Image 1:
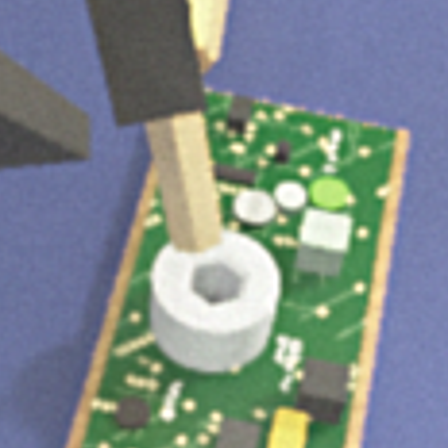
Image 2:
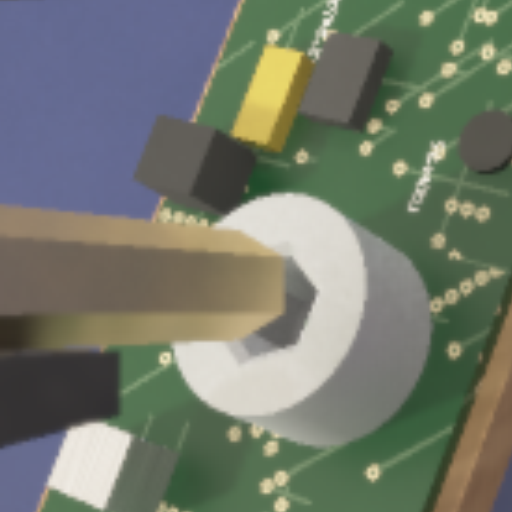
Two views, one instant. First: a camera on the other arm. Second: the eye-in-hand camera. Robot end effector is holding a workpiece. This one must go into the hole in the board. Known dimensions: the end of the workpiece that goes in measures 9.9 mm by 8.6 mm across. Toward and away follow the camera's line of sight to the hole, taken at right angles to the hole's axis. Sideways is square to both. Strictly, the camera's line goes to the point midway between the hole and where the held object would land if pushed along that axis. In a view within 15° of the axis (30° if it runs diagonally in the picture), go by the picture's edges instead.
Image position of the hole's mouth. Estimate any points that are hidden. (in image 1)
[216, 279]
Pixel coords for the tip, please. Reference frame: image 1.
[197, 241]
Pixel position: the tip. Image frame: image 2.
[242, 285]
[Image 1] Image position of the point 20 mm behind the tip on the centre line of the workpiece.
[177, 138]
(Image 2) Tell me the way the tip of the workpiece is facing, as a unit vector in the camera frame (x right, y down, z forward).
[0.36, 0.00, 0.93]
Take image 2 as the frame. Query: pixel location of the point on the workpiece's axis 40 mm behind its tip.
[12, 277]
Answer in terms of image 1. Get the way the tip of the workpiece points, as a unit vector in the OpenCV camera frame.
[0.15, 0.69, 0.71]
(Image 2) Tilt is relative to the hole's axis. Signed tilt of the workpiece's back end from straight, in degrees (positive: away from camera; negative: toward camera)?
-18°
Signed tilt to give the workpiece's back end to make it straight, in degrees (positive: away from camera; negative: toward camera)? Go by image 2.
+18°
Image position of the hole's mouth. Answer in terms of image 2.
[265, 303]
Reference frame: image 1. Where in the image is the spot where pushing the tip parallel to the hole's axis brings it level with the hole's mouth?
[194, 274]
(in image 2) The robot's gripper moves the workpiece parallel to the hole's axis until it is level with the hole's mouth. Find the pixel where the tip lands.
[297, 314]
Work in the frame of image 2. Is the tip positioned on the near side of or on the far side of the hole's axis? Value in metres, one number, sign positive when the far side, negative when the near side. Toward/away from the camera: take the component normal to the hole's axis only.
-0.0040
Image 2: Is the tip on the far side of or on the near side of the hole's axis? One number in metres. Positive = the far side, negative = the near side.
-0.0040
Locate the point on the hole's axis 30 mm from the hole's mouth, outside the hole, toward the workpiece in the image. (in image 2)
[63, 197]
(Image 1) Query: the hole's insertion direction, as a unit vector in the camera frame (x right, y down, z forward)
[-0.09, 0.48, 0.87]
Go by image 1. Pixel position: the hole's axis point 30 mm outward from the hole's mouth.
[233, 161]
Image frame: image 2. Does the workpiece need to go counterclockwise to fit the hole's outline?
No
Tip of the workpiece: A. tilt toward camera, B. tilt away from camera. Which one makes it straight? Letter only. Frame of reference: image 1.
B
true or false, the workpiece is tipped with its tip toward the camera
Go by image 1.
true
